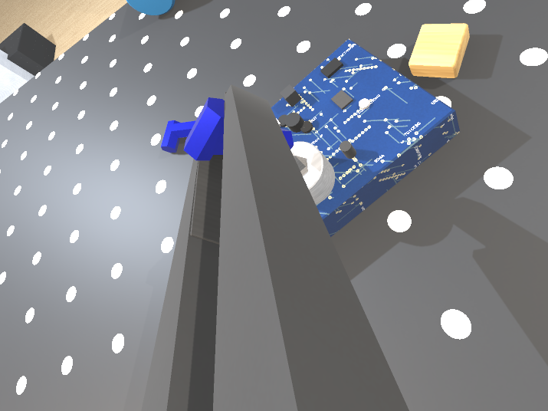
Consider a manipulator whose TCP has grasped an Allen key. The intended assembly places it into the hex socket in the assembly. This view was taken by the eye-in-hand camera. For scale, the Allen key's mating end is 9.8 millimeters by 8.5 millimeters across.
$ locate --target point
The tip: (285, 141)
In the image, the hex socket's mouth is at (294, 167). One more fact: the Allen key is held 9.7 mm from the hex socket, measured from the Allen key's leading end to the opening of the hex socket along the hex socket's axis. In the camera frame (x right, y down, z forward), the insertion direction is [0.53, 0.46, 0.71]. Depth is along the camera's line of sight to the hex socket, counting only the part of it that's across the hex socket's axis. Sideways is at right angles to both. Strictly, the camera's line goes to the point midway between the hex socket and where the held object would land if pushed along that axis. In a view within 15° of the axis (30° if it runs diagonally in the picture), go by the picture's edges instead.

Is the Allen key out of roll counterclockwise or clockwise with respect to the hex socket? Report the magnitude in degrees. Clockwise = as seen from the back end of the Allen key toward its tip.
Clockwise, 5°

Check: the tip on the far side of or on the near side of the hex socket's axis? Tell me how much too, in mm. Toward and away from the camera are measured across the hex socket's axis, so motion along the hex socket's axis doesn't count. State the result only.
Far side, 3.8 mm

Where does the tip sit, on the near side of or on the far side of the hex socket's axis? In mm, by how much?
Far side, 3.8 mm
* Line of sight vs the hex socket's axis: 34°
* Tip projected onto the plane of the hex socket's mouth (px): (296, 153)
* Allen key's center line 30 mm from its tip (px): (215, 139)

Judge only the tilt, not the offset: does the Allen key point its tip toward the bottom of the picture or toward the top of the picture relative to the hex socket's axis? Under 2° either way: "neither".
Up
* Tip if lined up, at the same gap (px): (283, 156)
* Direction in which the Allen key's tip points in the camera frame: [0.79, 0.05, 0.61]
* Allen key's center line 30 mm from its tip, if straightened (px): (241, 97)
